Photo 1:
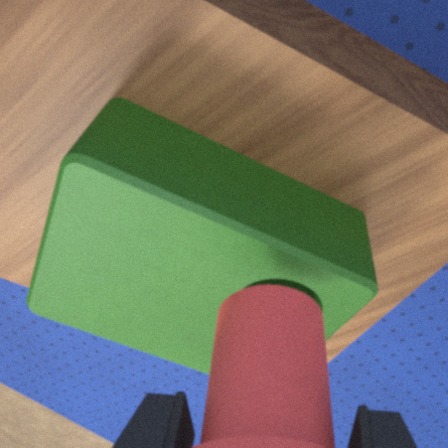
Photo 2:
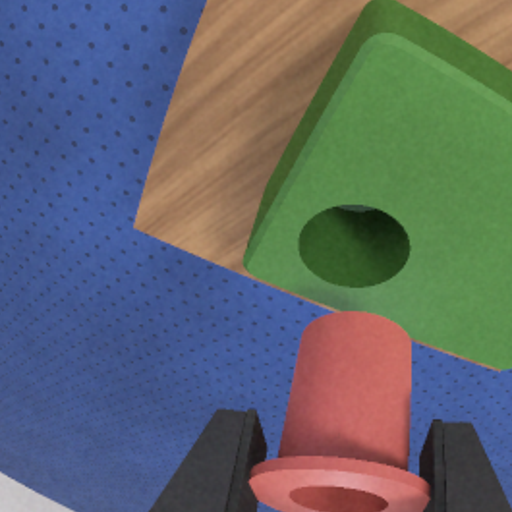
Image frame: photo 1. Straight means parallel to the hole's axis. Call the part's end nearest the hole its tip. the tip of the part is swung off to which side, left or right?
left
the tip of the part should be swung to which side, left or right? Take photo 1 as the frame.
right
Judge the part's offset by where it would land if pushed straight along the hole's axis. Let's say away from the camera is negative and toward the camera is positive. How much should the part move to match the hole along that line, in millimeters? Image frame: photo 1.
-13.2 mm
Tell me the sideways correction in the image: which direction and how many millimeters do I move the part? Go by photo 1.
Right, 1.7 mm
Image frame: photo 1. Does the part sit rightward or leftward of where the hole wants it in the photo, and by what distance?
Leftward, 1.7 mm
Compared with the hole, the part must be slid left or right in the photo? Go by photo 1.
Right
